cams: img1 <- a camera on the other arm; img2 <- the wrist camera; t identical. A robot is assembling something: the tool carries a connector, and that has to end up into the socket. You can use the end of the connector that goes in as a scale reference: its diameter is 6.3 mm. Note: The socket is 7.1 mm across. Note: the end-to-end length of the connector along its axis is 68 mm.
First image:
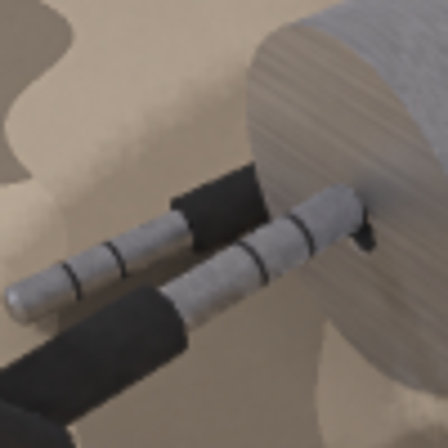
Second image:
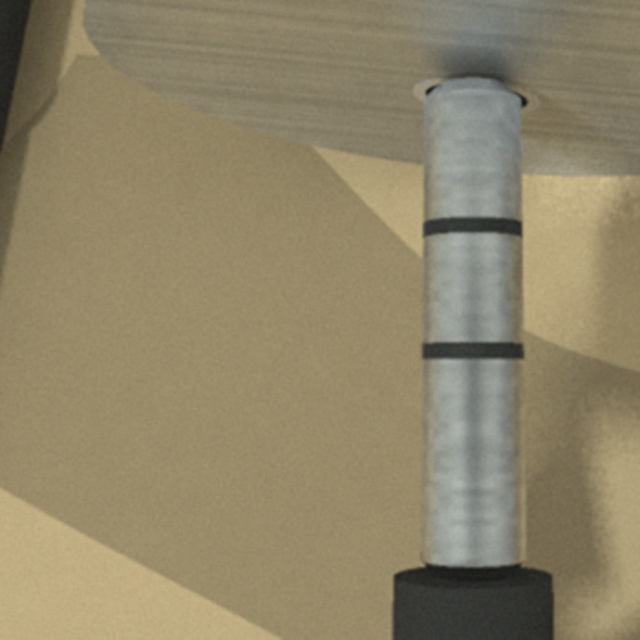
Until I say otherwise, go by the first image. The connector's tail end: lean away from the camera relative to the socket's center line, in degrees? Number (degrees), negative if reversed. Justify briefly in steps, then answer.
If it were straight, the connector would be seen about 64° from end-on
It's seen about 61° from end-on
Its tail end leans 64 - 61 = 3° toward the camera, so its tip points away from the camera
Answer: -3
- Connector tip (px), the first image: [352, 202]
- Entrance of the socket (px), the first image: [359, 227]
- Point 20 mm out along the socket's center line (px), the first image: [227, 291]
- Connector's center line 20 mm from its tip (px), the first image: [229, 277]
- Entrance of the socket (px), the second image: [476, 97]
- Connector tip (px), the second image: [472, 86]
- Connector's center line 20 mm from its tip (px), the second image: [473, 401]
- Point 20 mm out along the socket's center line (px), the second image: [447, 396]
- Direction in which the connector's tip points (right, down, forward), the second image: [0.00, -0.97, 0.25]
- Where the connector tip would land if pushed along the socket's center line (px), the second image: [473, 80]
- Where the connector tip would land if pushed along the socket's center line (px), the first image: [354, 201]
